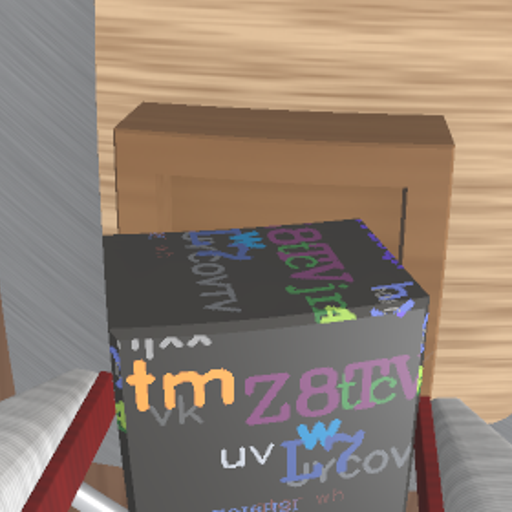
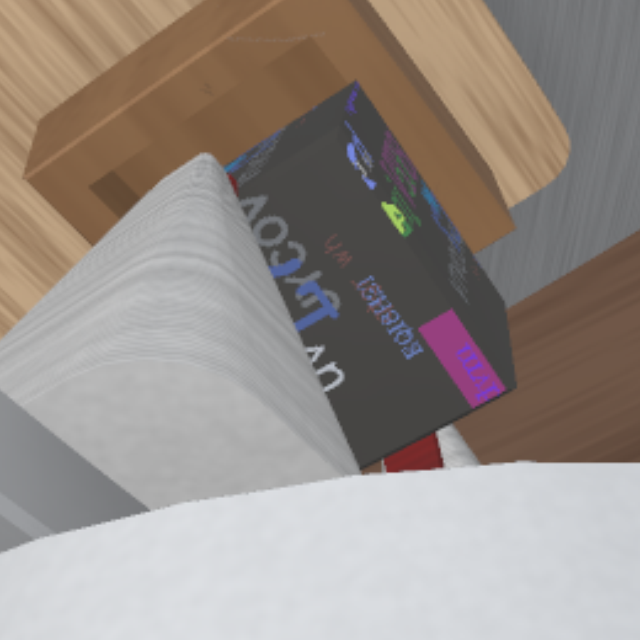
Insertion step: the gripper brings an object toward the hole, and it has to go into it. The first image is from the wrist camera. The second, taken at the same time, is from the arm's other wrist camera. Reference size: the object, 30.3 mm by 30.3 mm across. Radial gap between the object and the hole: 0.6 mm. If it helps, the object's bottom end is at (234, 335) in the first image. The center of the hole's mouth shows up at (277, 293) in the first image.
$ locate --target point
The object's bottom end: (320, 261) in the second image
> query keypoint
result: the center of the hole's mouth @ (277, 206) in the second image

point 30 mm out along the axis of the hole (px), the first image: (245, 435)
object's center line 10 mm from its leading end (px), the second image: (310, 295)
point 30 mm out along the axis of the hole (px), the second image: (294, 383)
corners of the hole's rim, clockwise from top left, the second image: (88, 186), (310, 35), (457, 224), (249, 347)
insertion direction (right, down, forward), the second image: [-0.03, -0.51, 0.86]
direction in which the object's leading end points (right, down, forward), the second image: [0.17, -0.26, 0.95]
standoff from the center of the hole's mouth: 8 mm
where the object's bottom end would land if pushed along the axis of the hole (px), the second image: (314, 221)
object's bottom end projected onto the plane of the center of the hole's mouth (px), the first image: (243, 305)
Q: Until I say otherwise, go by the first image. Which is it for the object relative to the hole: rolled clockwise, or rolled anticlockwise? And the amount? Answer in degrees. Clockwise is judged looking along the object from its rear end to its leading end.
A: 0 deg
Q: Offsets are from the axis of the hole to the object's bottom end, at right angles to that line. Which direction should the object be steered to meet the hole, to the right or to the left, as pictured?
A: It should be steered to the right.
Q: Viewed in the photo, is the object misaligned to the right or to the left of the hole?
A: Left
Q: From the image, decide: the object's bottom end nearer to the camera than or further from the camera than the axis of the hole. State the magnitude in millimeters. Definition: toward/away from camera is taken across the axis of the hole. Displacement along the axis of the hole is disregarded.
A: 3 mm further
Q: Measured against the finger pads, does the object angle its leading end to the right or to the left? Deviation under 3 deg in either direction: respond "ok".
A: left
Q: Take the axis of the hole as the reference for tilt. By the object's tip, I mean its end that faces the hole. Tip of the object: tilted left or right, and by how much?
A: Left by 19°
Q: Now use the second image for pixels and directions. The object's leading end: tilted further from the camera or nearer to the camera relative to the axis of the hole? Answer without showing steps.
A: further
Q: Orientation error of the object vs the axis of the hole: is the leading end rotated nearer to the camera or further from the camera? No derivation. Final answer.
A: further
